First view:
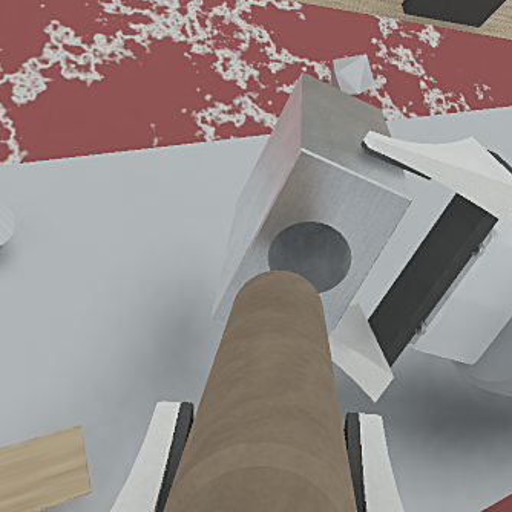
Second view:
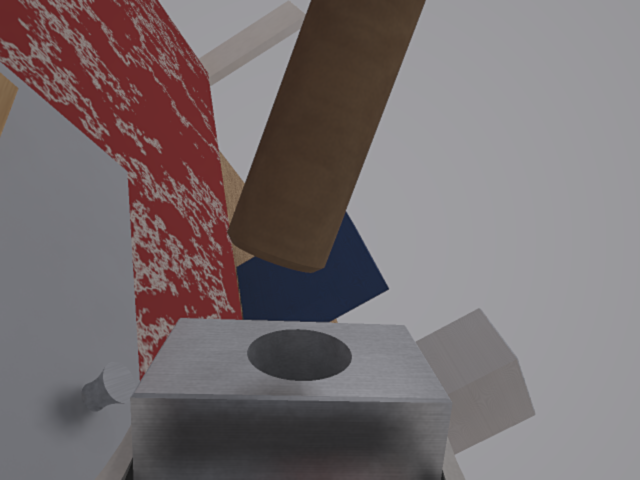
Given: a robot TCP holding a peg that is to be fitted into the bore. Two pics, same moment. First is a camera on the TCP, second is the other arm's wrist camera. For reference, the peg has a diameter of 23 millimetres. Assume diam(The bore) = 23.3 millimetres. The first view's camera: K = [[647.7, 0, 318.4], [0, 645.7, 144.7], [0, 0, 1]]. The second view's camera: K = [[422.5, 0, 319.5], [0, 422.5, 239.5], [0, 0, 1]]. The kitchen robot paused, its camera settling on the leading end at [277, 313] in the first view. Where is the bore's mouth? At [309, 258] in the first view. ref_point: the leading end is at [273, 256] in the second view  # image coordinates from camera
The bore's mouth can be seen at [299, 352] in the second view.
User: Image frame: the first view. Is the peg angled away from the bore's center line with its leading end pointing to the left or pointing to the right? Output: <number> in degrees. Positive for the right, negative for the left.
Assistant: -0.5
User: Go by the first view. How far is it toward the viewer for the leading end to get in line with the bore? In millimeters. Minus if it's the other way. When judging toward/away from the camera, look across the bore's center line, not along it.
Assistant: 3.9
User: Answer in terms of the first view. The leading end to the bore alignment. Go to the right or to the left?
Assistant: right
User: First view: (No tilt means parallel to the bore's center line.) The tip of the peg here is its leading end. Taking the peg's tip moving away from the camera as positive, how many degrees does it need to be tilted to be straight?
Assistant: -19.1°
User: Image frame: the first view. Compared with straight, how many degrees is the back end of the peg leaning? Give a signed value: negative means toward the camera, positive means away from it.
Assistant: -19.1°
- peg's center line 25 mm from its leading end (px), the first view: [275, 348]
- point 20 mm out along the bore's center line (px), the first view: [310, 300]
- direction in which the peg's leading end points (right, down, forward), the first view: [-0.04, -0.03, 1.00]
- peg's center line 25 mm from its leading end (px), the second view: [313, 150]
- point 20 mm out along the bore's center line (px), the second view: [304, 266]
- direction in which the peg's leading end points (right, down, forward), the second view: [-0.35, 0.93, 0.07]
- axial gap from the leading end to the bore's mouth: 20.3 mm
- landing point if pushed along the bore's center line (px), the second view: [270, 339]
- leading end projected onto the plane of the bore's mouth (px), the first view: [280, 270]
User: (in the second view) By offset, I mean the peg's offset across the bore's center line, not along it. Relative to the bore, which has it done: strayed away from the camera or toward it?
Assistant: away
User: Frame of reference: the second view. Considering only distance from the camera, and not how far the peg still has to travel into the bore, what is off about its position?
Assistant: It is too far from the camera
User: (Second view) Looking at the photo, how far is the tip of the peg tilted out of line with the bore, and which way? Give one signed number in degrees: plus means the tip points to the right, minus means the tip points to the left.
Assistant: -17.5°
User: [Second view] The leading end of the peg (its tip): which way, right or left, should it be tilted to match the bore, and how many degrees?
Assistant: Right, 17.5°
